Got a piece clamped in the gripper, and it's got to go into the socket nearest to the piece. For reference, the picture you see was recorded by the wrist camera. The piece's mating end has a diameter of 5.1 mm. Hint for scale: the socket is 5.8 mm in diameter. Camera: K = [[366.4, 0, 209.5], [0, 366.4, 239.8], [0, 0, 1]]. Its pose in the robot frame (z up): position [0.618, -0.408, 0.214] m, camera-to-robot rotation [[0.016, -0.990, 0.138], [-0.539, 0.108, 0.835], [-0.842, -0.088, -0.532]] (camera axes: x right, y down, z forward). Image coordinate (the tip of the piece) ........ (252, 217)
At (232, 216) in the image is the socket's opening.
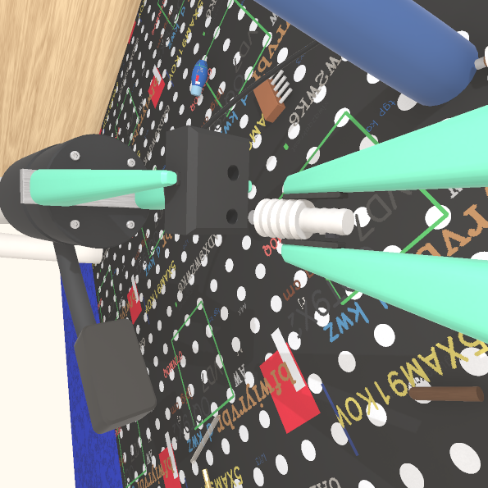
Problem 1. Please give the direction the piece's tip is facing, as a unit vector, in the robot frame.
[0.18, 0.97, 0.18]
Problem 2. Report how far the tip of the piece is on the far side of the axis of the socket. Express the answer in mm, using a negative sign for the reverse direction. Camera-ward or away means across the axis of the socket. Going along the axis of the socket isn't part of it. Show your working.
Tip at (252, 217), socket at (232, 216)
Gap along the axis ≈ 11.6 mm
Pushed straight in, it lands at (230, 216)
Its miss has a component of 2.2 px towards the camera
Scale that way ≈ 1.95 px/mm
Offset = 2.2 / 1.95 = 1.1 mm
Answer: -1.1
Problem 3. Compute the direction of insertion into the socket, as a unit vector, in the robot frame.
[0.16, 0.98, 0.14]
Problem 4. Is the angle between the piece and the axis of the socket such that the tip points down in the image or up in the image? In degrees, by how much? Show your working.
Tip at (252, 217)
30 mm back along its center line: (331, 221)
If it were straight, that would be at (329, 218)
The difference has a component of 2.7 px down in the image
At about 3.49 px/mm, that's 2.7 / 3.49 = 0.8 mm
Its tail end leans asin(0.8 / 30) = 2° that way, so its tip points up in the image
Answer: 2° up
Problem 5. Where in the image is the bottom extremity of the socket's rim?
(232, 224)
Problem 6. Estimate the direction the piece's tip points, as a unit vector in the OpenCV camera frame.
[-0.67, -0.09, 0.74]
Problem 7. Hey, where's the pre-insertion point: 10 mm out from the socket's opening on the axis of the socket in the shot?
(251, 216)
